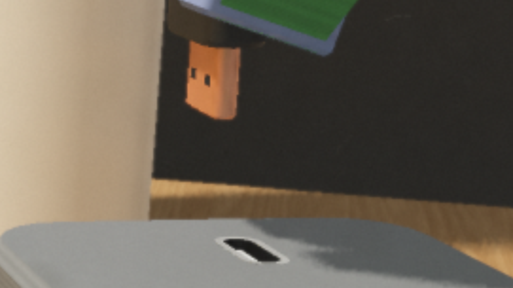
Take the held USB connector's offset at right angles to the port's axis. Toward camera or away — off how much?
8.6 mm away from the camera.

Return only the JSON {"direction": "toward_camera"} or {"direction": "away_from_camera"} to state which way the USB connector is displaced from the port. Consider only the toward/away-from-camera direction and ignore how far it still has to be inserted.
{"direction": "away_from_camera"}

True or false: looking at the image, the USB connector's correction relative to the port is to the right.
True
